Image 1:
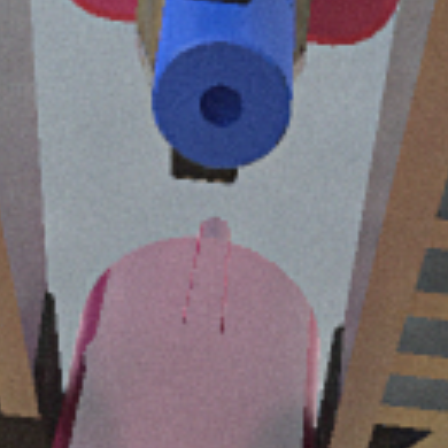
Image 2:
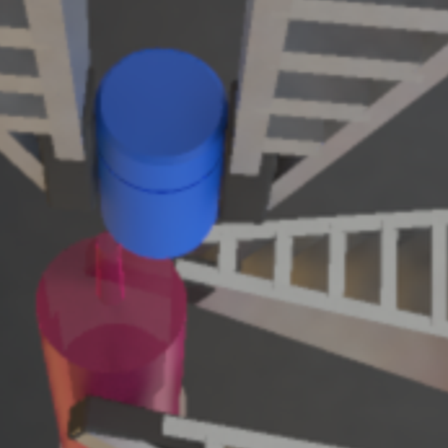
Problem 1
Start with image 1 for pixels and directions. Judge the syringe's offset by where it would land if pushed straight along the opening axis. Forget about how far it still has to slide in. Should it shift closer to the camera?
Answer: Yes
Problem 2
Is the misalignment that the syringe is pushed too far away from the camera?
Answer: Yes
